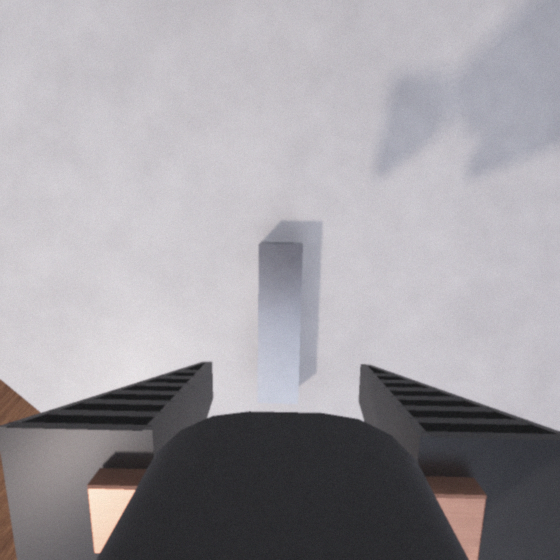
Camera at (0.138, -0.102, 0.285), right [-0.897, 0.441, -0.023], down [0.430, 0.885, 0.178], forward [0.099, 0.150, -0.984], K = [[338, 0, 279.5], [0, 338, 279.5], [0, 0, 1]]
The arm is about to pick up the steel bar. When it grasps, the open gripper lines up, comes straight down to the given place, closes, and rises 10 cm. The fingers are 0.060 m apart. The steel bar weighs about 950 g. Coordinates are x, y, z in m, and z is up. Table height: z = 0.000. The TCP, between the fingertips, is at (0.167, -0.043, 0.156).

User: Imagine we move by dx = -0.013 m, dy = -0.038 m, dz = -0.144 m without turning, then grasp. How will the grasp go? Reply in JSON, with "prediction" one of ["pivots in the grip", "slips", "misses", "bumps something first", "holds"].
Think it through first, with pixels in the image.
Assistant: Open fingertips: (243, 250) and (318, 251)
Their height above the table: 0.013 m
Way in: clear.
The fingers overlap it by 0.015 m from their tips.
Width at the pads: 0.033 m
Once gripped, the pads press on it head-on.
Weight: about 950 g
Center of mass: (279, 322), 0.061 m horizontally from the middle of where it's gripped
That's more twist than the pads can resist.
Answer: {"prediction": "pivots in the grip"}
